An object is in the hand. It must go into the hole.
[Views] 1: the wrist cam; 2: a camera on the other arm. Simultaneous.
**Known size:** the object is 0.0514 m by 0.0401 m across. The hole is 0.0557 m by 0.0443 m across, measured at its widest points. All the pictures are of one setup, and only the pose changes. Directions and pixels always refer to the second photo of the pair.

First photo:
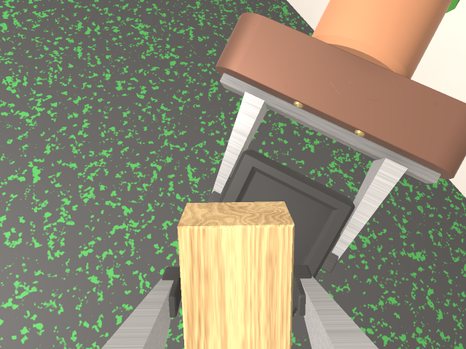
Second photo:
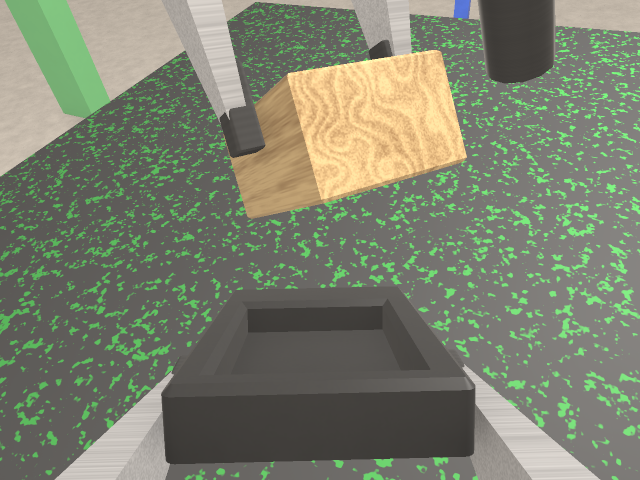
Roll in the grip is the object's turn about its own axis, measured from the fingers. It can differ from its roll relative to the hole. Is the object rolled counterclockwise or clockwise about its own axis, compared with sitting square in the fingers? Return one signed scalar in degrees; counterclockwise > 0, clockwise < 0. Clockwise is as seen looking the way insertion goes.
0
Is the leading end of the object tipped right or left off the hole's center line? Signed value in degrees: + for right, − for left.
14
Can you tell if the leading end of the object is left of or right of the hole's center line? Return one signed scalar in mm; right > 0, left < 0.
8.8
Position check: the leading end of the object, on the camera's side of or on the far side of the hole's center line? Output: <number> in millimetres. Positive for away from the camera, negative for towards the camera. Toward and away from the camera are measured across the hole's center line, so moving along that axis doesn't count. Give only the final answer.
4.2
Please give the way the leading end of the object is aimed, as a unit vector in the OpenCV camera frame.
[0.27, 0.96, 0.10]
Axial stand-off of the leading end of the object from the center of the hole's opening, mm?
35.8 mm

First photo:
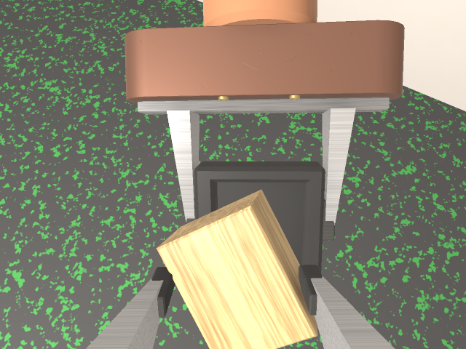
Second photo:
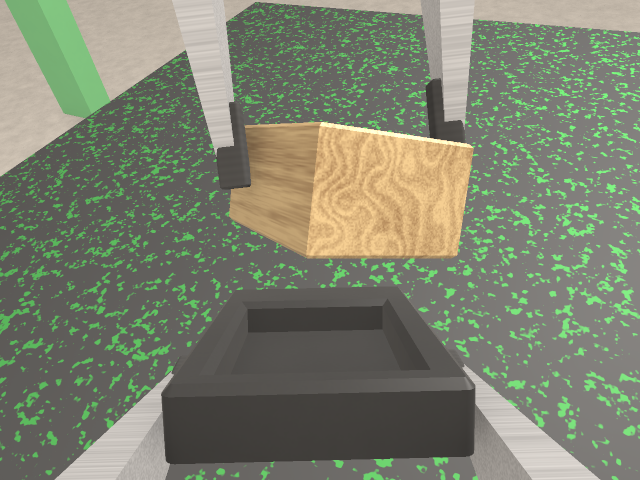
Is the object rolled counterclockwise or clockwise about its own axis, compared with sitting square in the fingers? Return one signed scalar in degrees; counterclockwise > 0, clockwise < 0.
27
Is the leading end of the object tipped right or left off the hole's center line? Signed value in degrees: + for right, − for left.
-7
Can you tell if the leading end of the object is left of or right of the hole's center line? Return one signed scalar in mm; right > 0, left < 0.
4.8
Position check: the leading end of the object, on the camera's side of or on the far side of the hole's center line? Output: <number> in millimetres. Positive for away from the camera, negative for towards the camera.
0.6
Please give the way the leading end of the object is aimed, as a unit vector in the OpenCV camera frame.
[-0.10, 0.98, 0.16]
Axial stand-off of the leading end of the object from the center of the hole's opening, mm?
24.5 mm

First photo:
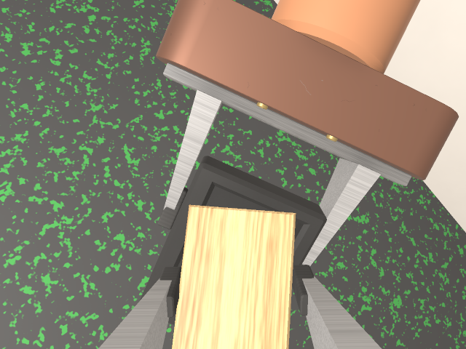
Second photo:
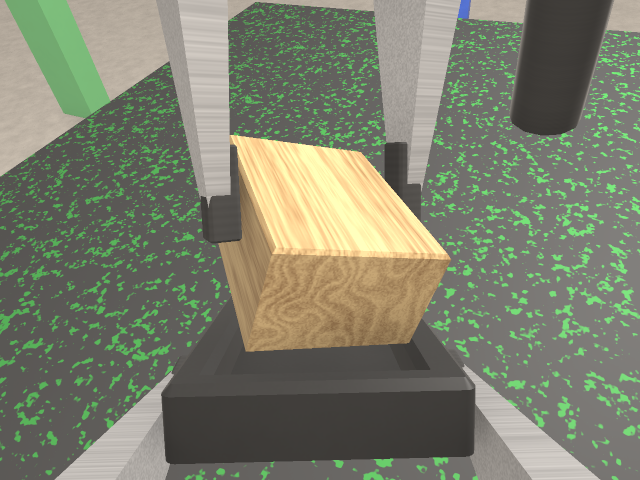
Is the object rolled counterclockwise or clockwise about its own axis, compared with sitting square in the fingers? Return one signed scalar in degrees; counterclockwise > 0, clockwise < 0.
-6
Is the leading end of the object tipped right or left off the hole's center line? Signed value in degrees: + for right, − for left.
-16
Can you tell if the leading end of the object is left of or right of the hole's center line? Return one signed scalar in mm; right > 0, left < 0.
-3.5
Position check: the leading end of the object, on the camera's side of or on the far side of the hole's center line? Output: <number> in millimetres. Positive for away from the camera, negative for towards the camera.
-0.6
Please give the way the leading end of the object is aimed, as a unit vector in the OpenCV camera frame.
[-0.26, 0.82, 0.51]
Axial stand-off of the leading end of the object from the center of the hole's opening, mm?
14.2 mm
